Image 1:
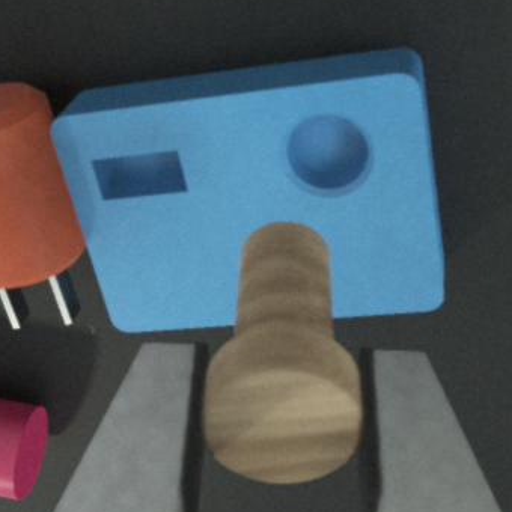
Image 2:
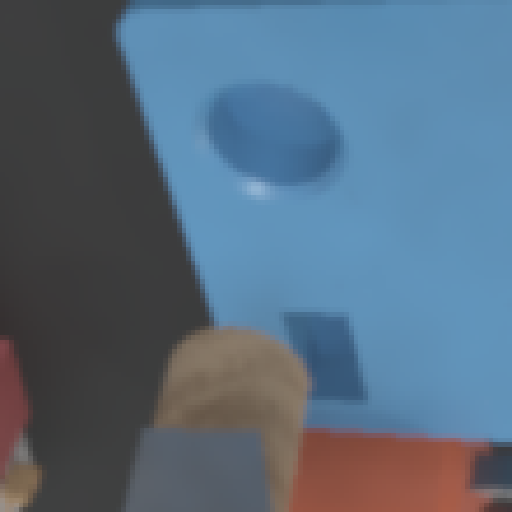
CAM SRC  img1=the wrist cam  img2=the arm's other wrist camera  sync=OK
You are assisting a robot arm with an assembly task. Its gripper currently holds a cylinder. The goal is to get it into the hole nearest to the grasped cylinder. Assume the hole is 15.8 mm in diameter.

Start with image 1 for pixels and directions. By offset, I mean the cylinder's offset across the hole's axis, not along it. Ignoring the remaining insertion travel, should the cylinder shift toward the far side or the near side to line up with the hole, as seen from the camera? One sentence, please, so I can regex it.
It should shift toward the near side.
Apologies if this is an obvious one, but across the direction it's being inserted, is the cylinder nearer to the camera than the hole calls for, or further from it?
further
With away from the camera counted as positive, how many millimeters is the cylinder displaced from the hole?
5.1 mm
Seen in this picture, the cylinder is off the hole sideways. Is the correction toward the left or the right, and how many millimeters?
Toward the right, 2.4 mm
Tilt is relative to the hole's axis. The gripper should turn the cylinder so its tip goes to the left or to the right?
So the tip goes to the right.
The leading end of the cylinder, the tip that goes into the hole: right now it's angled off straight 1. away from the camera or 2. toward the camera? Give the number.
2
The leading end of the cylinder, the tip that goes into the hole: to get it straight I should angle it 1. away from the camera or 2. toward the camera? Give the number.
1
